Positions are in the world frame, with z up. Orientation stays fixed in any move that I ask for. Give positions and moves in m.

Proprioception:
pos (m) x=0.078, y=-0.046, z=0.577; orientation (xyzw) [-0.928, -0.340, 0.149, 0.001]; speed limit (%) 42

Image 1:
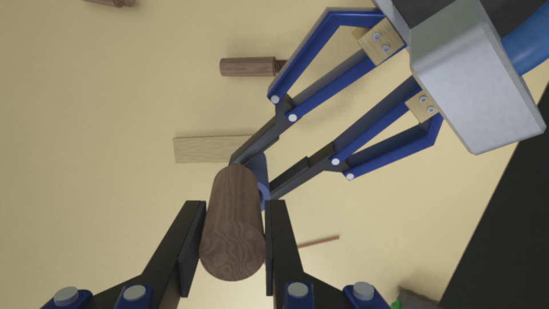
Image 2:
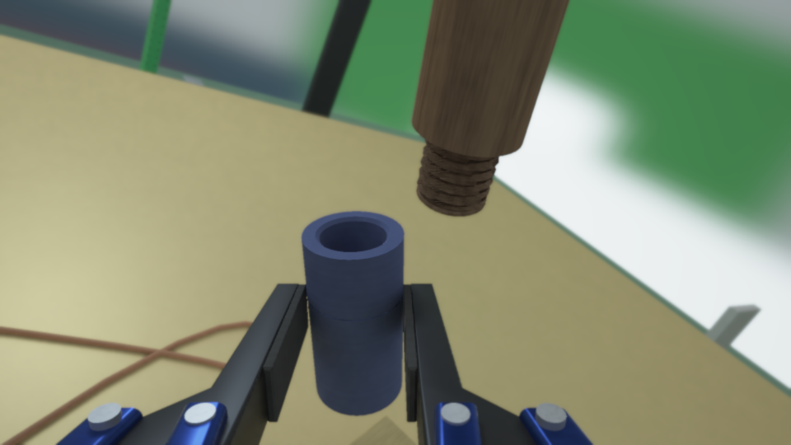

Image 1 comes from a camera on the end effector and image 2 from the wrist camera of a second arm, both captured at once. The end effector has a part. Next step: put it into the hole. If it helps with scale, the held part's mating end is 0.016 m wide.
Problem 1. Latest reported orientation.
[-0.928, -0.340, 0.149, 0.001]

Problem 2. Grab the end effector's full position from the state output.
x=0.078, y=-0.046, z=0.577
